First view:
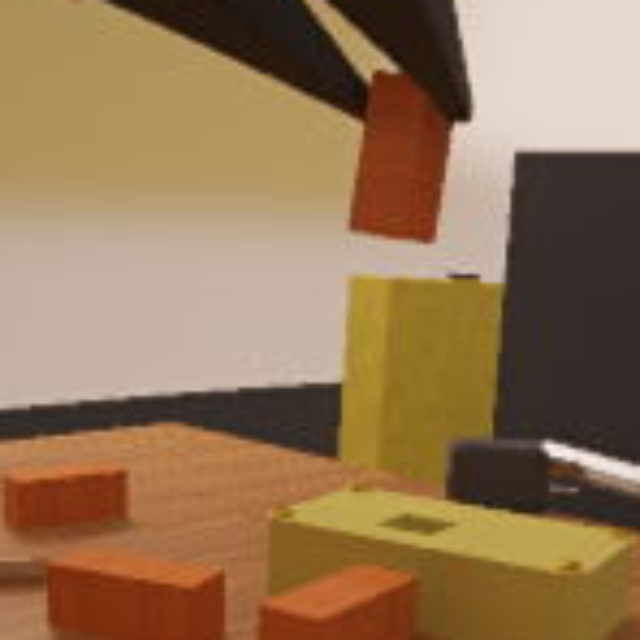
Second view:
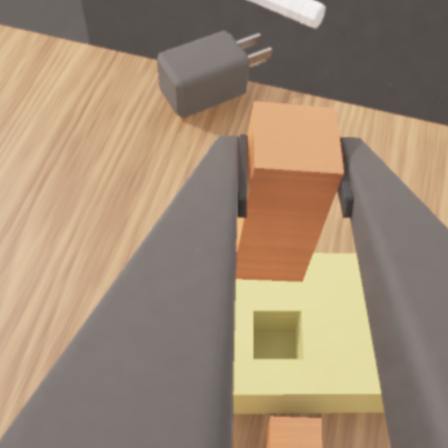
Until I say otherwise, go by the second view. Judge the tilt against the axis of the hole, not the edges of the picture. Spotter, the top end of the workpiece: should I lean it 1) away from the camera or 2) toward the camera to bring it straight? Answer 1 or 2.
2

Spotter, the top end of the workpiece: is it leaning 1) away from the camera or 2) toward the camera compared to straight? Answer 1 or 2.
1

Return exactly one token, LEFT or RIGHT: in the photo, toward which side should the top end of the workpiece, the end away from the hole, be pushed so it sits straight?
LEFT

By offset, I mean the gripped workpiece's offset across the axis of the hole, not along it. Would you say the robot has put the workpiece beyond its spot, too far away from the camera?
No

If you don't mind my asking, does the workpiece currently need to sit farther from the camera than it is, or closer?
farther

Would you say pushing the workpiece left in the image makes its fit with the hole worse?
Yes

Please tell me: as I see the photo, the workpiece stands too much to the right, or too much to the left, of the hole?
Too much to the left

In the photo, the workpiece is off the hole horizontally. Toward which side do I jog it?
The right side
